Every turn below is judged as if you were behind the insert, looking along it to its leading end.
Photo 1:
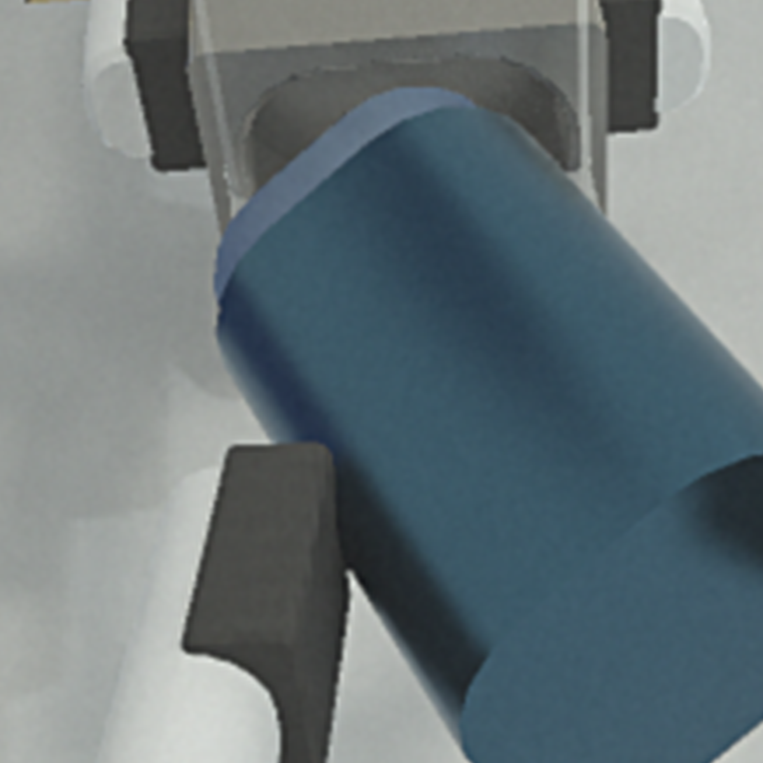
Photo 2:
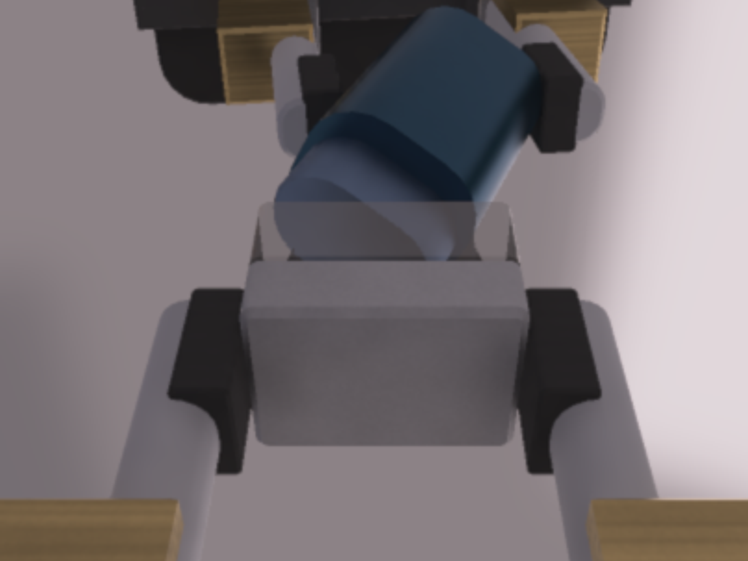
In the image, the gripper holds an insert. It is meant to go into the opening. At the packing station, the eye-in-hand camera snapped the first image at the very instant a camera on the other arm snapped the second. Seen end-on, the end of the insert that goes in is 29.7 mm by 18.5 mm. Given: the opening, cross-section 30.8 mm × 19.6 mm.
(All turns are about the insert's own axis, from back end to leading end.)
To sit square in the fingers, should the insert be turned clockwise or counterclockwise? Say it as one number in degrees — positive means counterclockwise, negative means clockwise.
-28

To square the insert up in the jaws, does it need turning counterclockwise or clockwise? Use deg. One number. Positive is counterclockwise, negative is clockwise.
-28
